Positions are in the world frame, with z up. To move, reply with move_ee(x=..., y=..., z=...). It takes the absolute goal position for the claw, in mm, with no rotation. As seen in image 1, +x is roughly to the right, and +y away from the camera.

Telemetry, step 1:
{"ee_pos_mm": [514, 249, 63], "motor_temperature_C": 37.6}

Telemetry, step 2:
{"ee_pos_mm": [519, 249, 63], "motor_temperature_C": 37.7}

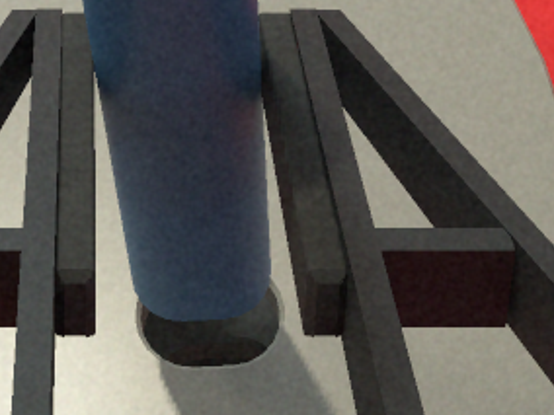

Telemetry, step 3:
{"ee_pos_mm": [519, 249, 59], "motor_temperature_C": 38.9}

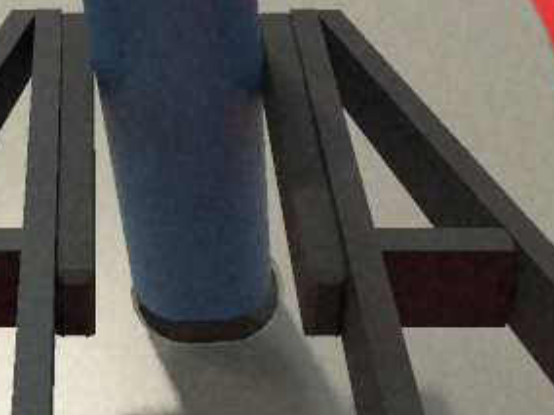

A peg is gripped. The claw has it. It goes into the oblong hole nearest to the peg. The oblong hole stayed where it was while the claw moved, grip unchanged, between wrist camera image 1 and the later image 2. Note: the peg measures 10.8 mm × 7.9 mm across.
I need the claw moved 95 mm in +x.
move_ee(x=614, y=249, z=59)
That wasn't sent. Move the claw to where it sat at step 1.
move_ee(x=514, y=249, z=63)
